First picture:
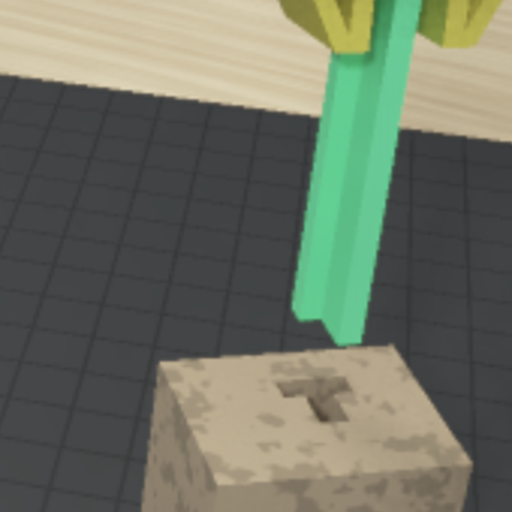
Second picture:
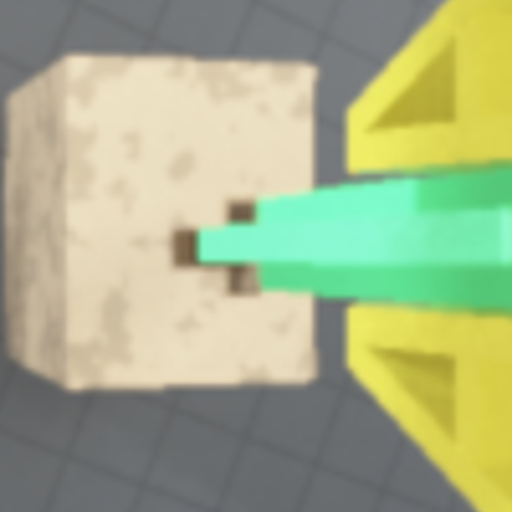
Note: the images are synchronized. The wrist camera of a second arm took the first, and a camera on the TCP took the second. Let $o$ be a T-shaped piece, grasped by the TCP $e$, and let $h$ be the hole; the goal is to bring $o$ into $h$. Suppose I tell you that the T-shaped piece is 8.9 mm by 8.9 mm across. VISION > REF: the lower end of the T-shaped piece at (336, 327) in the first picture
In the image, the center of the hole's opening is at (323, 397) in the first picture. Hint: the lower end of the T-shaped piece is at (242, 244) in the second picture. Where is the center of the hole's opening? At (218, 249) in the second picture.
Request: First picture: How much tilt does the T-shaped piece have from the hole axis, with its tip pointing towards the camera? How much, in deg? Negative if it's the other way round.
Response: 0
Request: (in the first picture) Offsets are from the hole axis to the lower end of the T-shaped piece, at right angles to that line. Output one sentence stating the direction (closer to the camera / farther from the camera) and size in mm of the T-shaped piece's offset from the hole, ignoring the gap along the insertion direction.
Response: The T-shaped piece is 1.2 mm closer to the camera.
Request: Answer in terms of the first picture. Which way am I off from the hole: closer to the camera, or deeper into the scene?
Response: Closer to the camera.
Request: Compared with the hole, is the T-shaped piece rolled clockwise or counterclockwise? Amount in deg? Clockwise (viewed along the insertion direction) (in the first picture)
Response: 0°
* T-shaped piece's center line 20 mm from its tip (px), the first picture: (358, 192)
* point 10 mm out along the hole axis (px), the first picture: (334, 334)
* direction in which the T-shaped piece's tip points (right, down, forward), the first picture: [-0.03, 0.86, 0.51]
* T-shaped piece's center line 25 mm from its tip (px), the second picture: (338, 242)
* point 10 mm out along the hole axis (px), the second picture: (247, 249)
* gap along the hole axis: 12.0 mm
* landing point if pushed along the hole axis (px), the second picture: (208, 244)
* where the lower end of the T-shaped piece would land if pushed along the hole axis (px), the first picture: (322, 402)
